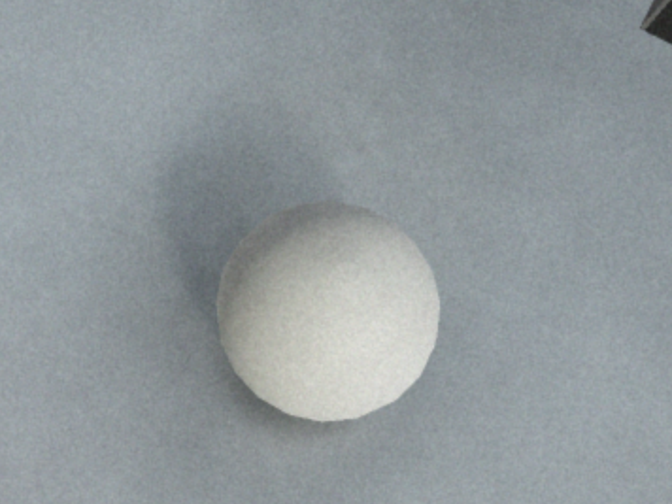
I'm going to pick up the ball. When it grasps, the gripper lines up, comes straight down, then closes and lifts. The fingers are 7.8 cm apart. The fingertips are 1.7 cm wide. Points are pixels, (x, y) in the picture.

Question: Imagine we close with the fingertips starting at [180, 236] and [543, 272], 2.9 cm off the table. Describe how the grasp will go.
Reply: It's held firmly, and lifts cleanly.
